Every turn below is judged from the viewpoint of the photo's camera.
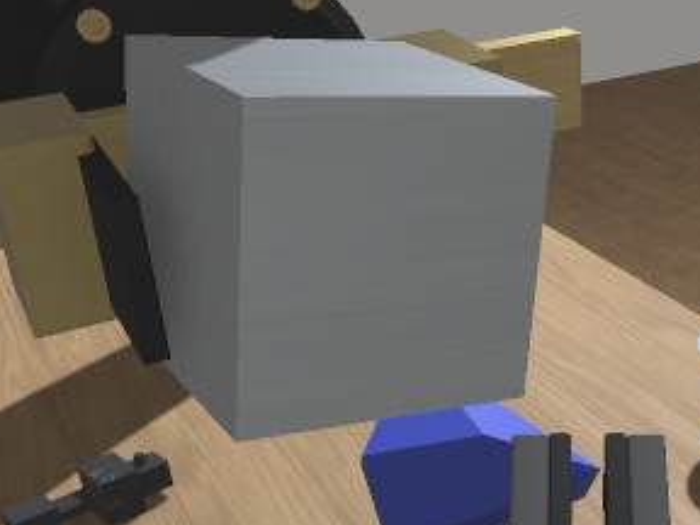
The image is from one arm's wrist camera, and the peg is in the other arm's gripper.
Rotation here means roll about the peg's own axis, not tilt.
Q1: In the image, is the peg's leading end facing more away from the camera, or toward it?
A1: toward
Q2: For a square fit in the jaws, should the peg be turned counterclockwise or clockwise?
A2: counterclockwise
